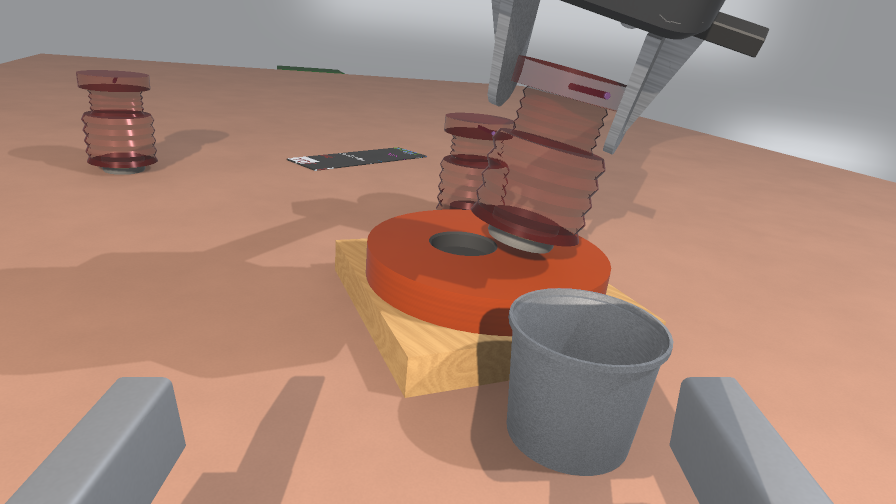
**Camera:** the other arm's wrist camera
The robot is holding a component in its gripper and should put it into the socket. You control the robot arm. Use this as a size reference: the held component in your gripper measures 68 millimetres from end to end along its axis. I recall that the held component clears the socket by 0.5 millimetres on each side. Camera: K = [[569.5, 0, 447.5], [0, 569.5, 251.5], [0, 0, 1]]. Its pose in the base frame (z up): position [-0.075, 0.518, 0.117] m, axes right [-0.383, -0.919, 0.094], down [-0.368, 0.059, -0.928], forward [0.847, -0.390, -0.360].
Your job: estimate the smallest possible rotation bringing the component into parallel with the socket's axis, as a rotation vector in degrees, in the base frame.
[-10, 2, 0]
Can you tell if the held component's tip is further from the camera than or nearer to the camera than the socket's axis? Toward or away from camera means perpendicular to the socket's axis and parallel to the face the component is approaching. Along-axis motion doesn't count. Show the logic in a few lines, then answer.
Leading end at [519, 240], socket at [463, 243]
Gap along the axis ≈ 9.9 mm
Pushed straight in, it lands at [516, 262]
Its miss has a component of 12.7 px nearer to the camera
Scale that way ≈ 0.83 px/mm
Offset = 12.7 / 0.83 = 15.3 mm
Answer: nearer
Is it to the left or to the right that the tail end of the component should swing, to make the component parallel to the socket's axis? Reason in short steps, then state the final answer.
Leading end at [519, 240]
50 mm back along its center line: [559, 119]
If it were straight, that would be at [537, 116]
The difference has a component of 22.7 px to the right
At about 2.66 px/mm, that's 22.7 / 2.66 = 8.5 mm
Its tail end leans asin(8.5 / 50) = 10° that way, so its leading end points to the left
Answer: left
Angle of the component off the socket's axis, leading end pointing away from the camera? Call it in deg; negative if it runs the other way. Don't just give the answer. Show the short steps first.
If it were straight, the component would be seen about 71° from end-on
It's seen about 75° from end-on
Its tail end leans 75 - 71 = 4° further from the camera, so its leading end points nearer to the camera
Answer: -4
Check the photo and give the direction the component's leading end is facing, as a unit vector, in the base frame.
[0.03, 0.18, -0.98]
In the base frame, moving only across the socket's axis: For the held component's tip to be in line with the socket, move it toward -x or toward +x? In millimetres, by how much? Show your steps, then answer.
Move to the right ≈ -23.4 mm, along [-0.49, -0.87, 0.00]
Move further from the camera ≈ 15.4 mm, along [0.87, -0.49, 0.00]
x: -23.4 × -0.49 + 15.4 × 0.87 = 24.9 mm
Answer: +x, 24.9 mm
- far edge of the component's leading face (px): [518, 232]
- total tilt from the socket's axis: 10 deg
